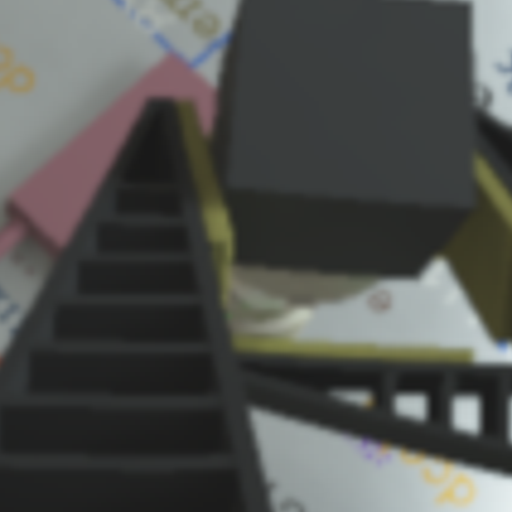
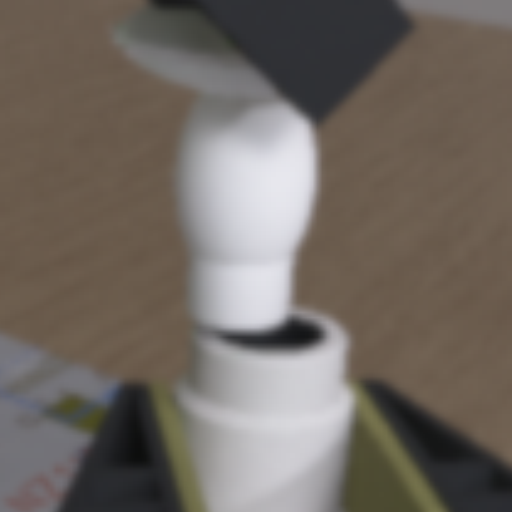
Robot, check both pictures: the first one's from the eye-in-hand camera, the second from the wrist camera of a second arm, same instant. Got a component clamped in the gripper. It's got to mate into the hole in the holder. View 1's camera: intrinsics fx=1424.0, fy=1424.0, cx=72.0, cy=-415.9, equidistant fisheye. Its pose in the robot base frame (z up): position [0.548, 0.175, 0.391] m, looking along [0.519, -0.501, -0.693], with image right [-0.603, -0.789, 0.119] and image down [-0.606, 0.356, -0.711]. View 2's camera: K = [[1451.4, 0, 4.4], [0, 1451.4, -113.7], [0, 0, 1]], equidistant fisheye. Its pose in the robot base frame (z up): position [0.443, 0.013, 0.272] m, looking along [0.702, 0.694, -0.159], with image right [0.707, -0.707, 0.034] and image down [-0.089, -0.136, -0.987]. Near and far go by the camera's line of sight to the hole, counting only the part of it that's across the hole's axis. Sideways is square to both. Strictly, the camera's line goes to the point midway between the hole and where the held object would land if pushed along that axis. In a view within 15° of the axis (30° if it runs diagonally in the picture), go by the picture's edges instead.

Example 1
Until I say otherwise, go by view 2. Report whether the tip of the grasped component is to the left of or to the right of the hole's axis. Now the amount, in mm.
3.9 mm left
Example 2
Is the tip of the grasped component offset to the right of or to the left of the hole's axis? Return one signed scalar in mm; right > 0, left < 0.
-3.9
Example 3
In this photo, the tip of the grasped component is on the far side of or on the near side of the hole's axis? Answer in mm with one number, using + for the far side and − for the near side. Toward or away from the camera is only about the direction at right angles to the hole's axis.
-1.0
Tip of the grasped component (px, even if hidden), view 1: (267,272)
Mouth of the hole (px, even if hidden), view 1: (265,251)
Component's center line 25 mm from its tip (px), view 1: (298,211)
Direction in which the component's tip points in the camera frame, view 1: [-0.04, 0.71, 0.70]
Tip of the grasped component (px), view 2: (237,312)
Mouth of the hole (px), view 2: (269,331)
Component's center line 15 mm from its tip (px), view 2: (244,186)
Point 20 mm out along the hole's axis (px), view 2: (283,162)
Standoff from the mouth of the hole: 2.3 mm
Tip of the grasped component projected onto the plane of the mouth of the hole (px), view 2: (235,332)
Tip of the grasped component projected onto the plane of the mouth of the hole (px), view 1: (264,277)
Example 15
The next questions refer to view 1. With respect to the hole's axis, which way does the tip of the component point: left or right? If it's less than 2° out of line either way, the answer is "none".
none
